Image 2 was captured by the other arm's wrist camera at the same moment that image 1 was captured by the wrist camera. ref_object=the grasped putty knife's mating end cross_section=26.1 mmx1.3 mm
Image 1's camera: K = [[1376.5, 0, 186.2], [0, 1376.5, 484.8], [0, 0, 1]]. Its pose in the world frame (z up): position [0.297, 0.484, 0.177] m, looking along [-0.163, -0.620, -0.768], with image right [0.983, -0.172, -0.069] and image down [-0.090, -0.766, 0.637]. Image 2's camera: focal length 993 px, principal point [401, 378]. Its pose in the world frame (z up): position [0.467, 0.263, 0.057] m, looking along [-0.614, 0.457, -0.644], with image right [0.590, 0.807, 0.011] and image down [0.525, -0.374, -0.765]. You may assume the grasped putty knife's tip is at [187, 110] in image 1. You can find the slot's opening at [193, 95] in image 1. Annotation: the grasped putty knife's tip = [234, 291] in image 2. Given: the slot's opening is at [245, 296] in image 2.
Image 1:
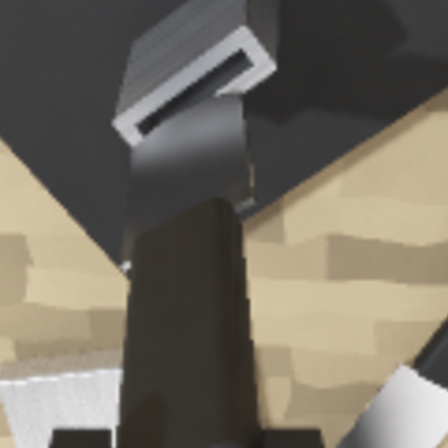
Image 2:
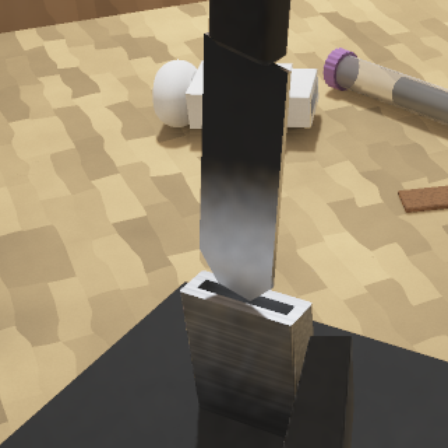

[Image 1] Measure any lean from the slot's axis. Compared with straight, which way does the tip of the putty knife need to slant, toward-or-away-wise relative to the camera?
Toward the camera
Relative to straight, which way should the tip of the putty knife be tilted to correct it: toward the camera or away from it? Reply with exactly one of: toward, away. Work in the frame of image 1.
toward
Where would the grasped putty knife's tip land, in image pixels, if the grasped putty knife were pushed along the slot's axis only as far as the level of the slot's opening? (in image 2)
[235, 296]
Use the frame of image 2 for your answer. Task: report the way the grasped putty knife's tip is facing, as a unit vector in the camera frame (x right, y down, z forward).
[-0.15, 0.75, 0.64]
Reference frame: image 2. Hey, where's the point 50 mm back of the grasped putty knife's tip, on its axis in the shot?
[243, 127]
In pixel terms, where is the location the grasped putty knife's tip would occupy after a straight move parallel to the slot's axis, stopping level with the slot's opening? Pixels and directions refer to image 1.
[187, 106]
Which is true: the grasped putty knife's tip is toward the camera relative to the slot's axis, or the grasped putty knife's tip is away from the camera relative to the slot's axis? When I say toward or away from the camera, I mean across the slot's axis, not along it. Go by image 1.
away
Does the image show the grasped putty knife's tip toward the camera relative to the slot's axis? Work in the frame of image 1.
no
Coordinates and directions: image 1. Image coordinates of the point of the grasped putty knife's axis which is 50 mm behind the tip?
[187, 194]
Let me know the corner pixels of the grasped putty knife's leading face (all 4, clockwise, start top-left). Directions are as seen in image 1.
[162, 122], [210, 96], [212, 98], [163, 124]
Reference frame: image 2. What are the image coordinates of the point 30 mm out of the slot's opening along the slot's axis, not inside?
[235, 203]
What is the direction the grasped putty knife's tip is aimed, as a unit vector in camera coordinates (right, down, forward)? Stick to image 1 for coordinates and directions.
[0.00, -0.54, 0.84]
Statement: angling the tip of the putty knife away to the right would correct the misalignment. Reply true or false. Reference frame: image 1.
true
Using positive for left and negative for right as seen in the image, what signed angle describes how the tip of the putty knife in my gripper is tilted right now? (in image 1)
2.9°
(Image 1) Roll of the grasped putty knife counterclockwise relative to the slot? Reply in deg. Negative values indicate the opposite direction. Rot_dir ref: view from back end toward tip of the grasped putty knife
-9.4
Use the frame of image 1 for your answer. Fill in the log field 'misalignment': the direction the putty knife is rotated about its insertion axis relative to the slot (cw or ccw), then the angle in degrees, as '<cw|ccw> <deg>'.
cw 9.4
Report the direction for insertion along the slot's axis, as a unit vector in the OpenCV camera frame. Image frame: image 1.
[0.07, -0.64, 0.77]
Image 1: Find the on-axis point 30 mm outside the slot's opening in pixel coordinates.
[183, 159]
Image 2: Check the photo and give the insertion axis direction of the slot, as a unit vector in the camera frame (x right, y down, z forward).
[-0.01, 0.76, 0.64]
